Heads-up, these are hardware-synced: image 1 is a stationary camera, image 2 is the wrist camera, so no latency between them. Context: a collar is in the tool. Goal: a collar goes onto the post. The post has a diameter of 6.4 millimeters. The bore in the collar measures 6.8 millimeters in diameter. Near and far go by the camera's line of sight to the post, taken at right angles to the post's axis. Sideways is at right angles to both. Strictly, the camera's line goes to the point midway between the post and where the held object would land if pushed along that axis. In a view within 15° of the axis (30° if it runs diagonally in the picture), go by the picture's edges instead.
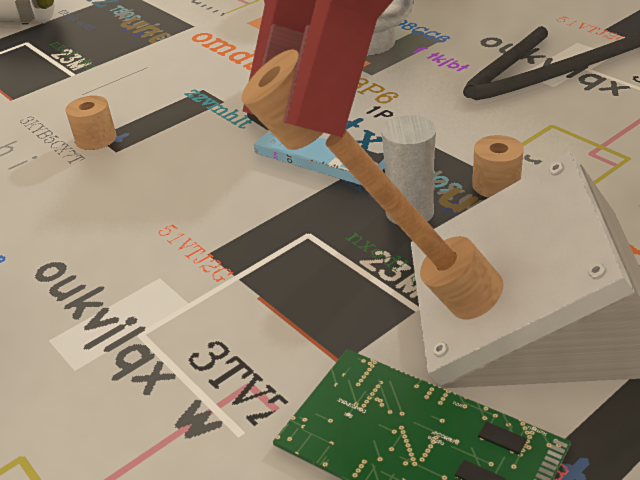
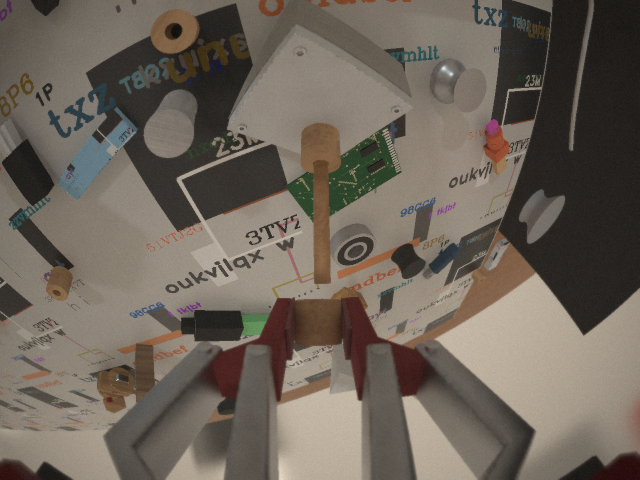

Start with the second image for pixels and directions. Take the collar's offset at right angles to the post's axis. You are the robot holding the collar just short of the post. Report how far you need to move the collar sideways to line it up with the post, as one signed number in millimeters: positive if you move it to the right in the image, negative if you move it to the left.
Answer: +1.7 mm
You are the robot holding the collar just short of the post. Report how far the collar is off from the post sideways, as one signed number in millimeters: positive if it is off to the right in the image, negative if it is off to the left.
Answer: -1.7 mm
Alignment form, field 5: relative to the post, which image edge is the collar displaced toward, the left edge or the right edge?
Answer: Left edge
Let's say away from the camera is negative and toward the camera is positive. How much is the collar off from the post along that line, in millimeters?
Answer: -1.7 mm
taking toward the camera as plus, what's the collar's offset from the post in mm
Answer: -1.7 mm
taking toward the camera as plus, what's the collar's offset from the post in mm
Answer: -1.7 mm
